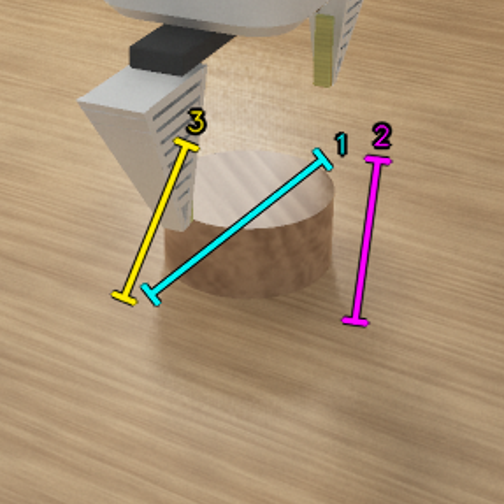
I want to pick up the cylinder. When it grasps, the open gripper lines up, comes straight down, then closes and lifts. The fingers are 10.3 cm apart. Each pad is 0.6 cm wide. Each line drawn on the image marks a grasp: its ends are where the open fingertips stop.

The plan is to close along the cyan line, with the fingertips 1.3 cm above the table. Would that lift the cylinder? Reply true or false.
true
